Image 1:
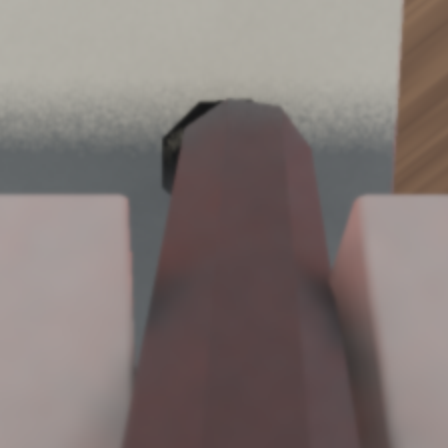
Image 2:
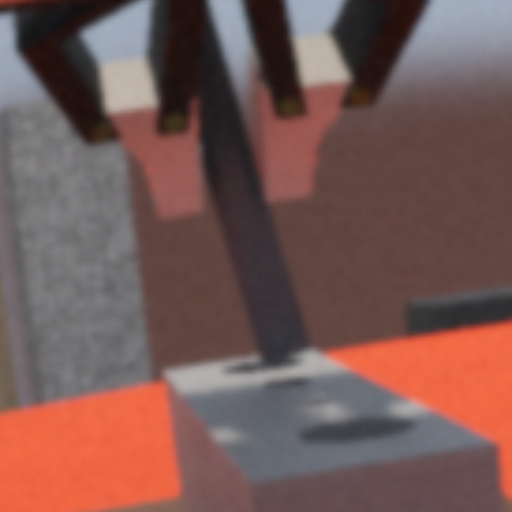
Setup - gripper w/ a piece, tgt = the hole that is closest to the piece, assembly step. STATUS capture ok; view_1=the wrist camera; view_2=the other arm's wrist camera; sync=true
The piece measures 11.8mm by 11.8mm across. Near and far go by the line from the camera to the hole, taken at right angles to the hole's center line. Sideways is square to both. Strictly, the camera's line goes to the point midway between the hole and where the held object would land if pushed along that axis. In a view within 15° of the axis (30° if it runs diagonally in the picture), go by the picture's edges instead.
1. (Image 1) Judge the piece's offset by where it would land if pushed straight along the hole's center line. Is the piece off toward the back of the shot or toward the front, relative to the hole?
Toward the front

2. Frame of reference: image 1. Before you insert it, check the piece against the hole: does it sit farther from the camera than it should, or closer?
Closer

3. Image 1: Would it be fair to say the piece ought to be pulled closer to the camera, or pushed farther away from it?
pushed

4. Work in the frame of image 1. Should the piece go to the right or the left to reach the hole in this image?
The left

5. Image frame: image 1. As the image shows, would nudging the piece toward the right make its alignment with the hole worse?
Yes

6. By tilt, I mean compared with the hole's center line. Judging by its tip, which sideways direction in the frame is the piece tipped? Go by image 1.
Right

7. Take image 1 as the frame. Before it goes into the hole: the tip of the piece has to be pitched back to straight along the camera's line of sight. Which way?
Toward the lens

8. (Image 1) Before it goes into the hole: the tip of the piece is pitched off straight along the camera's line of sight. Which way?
Away from the lens
